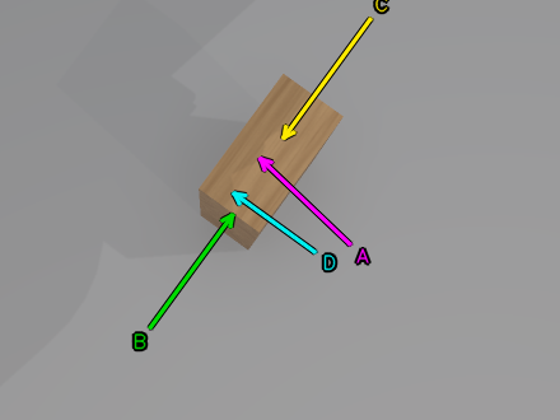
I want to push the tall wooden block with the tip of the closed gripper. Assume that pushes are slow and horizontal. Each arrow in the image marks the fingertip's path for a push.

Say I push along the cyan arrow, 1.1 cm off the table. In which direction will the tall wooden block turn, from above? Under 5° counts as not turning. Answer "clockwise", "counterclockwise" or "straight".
clockwise
